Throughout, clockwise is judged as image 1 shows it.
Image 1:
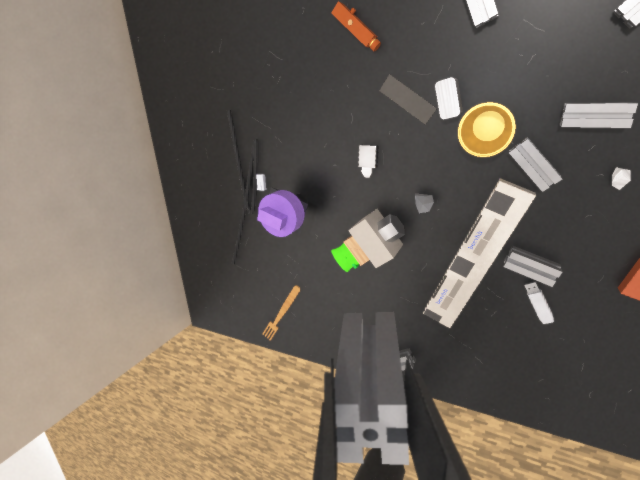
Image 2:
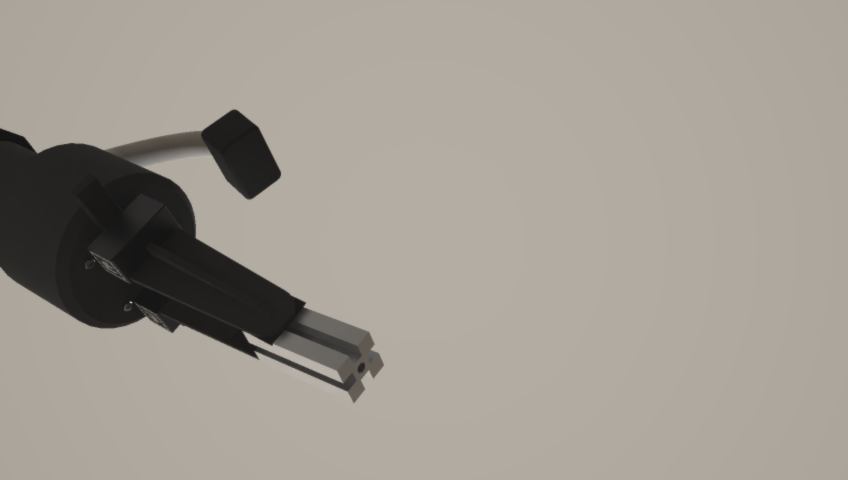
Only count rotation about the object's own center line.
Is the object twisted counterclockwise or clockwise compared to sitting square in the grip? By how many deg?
6.6 degrees counterclockwise

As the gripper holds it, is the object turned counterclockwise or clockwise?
Counterclockwise
